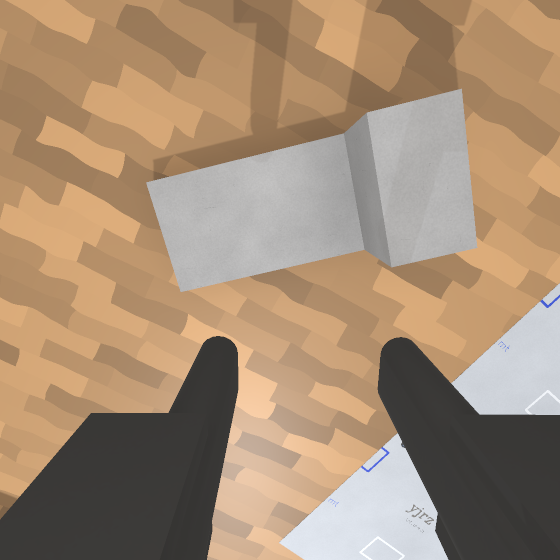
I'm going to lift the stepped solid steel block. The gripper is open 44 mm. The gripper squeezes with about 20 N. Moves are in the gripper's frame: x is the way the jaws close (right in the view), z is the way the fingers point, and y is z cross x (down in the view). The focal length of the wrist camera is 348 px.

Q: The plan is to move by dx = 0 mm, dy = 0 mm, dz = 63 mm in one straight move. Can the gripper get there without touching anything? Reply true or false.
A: true

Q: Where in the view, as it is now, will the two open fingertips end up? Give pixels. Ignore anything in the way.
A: (252, 305) and (342, 306)

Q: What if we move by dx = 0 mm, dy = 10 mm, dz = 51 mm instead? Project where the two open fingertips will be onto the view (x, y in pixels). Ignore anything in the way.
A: (251, 334) and (345, 334)

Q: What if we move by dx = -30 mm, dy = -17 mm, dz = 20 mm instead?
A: (160, 297) and (282, 298)
